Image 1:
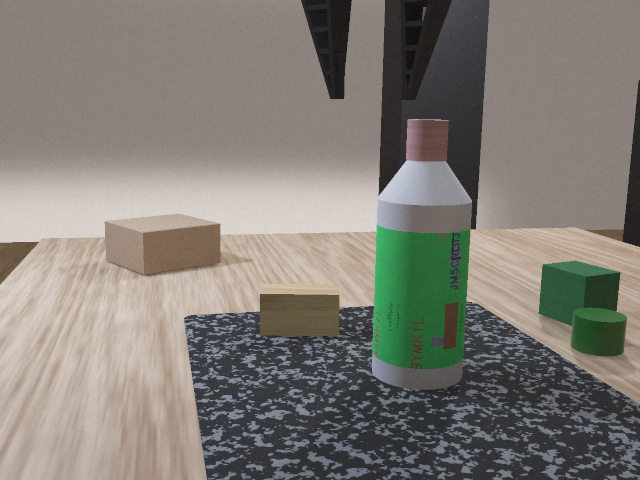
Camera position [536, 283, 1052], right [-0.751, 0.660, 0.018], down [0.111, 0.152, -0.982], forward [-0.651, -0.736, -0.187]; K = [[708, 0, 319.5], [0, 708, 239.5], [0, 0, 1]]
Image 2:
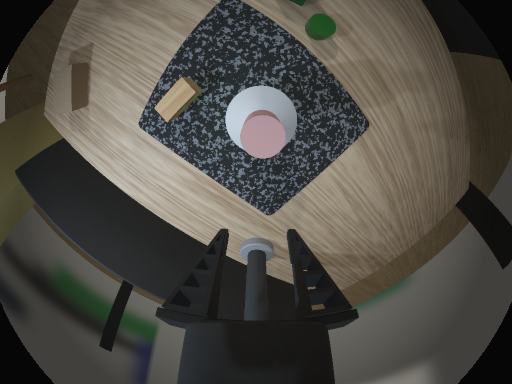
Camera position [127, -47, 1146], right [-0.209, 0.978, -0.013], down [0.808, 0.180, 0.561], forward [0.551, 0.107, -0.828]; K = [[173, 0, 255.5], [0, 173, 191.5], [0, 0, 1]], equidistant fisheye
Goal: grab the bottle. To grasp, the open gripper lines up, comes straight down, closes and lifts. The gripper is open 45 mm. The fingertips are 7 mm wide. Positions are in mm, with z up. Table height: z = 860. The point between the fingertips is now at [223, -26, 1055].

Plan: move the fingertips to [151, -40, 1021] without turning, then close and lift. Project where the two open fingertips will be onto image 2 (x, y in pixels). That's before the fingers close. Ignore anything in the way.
[229, 123] and [291, 124]

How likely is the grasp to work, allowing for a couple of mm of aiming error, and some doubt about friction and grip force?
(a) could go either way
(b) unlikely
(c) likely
c

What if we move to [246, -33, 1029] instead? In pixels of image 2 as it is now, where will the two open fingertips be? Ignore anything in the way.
[222, 225] and [268, 226]

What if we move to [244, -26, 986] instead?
[234, 200] and [273, 200]

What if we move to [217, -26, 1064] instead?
[228, 235] and [290, 235]

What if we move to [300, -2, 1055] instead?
[244, 279] and [284, 279]
